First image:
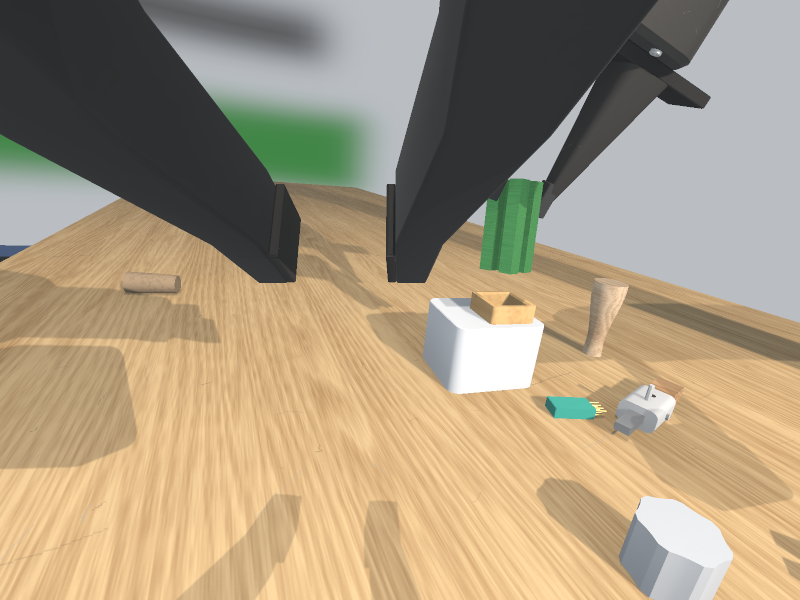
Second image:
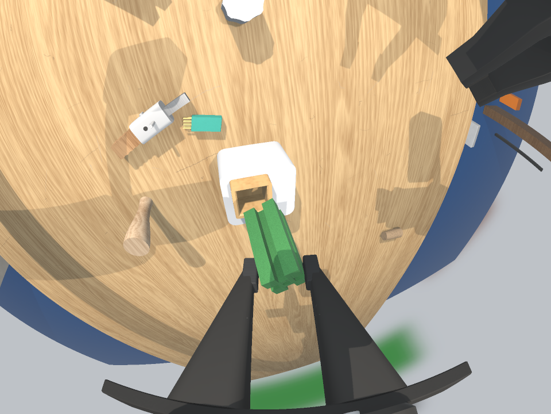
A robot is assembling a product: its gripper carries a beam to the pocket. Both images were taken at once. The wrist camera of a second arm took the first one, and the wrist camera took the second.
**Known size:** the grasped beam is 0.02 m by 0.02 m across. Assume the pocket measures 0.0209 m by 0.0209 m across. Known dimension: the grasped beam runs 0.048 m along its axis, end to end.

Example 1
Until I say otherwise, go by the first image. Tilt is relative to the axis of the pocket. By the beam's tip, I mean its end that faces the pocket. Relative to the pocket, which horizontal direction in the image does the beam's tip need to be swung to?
Left

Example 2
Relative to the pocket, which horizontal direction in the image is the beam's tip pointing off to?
Right

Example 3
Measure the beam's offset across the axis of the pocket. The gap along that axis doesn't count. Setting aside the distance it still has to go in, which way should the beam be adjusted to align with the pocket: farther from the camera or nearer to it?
Farther

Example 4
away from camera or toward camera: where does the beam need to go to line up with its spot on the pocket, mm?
away from camera, 5 mm

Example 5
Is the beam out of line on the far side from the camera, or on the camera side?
On the camera side, 5 mm.

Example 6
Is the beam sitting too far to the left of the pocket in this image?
Yes

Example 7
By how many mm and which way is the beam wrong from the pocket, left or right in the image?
2 mm left

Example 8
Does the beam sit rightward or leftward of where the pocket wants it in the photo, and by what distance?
Leftward, 2 mm

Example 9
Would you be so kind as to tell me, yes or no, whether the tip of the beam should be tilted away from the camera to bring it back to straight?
Yes
